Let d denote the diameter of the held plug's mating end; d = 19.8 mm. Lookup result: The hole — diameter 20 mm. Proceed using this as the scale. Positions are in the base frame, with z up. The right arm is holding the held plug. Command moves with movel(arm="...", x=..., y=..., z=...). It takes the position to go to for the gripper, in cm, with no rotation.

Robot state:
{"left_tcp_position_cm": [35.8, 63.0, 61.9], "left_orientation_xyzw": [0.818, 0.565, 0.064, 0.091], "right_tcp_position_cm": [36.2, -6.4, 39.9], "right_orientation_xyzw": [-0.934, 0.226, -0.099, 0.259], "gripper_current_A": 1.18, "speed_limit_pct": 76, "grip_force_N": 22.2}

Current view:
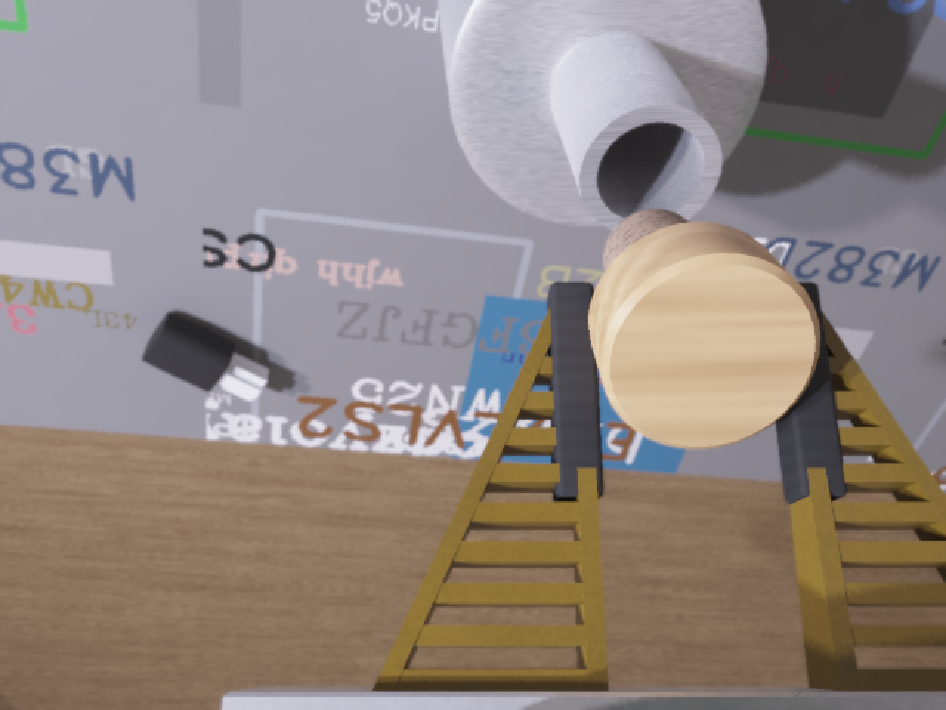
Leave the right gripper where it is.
movel(arm="right", x=36.2, y=-6.4, z=39.9)

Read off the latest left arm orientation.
[0.818, 0.565, 0.064, 0.091]
